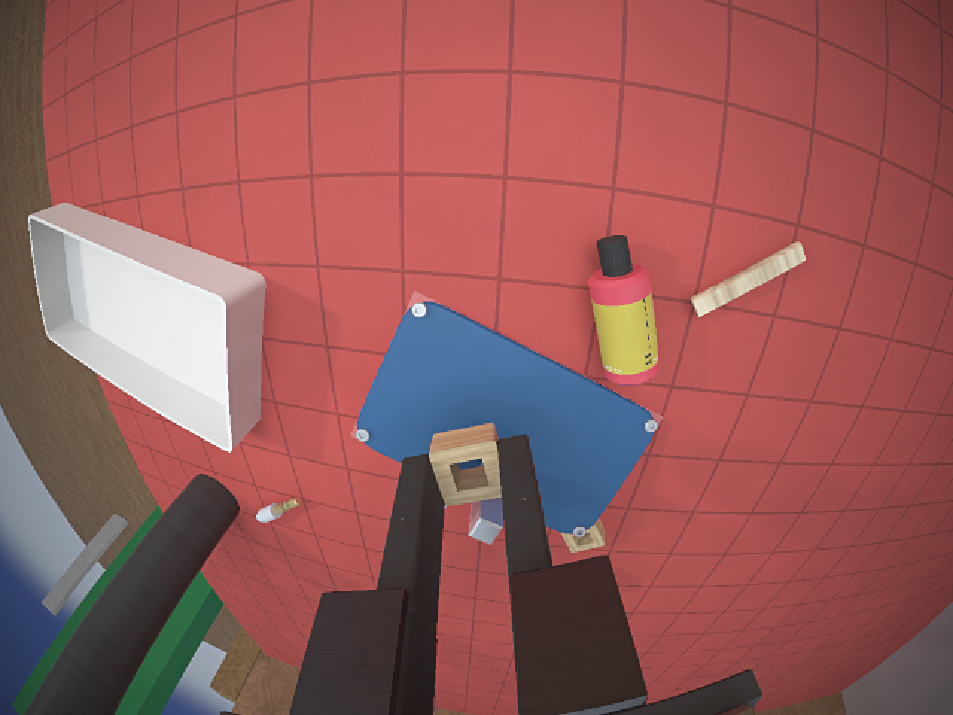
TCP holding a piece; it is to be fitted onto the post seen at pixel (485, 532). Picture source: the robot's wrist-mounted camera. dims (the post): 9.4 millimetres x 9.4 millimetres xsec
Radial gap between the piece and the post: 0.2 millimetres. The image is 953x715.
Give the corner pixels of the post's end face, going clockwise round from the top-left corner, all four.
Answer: (480, 521), (500, 529), (490, 544), (471, 536)
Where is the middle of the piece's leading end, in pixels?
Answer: (470, 454)
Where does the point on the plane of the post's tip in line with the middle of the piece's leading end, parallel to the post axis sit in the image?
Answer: (471, 450)
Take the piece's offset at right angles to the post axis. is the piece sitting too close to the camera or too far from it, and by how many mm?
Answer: too close to the camera, 33.1 mm
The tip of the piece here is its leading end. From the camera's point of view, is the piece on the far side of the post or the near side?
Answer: The near side
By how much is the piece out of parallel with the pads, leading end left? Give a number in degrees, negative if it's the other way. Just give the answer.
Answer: 0
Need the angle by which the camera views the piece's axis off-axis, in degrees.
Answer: 30°
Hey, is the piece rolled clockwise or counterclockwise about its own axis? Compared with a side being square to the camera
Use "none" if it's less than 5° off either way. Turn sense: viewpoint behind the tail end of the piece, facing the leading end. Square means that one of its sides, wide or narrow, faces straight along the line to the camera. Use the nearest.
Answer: Counterclockwise
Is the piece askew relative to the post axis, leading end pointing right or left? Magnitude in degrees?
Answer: Left, 1°
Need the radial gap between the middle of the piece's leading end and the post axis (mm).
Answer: 33.7 mm
